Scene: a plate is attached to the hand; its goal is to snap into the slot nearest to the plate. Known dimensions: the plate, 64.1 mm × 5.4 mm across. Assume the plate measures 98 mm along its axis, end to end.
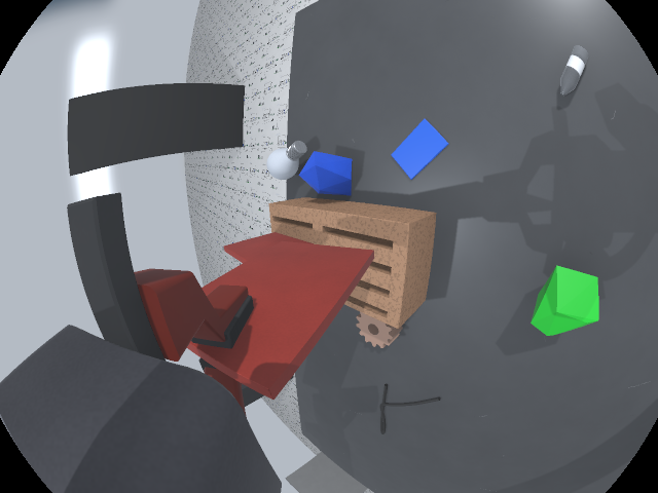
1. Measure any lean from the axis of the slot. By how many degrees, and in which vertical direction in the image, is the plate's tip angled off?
10° up
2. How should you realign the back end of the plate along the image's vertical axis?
Tilt it up
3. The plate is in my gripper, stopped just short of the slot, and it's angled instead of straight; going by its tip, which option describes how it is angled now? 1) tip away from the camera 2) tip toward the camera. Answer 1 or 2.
1
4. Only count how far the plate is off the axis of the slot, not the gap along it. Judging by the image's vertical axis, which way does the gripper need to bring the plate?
Up
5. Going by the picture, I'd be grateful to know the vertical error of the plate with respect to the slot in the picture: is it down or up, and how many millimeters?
Down, 1.4 mm
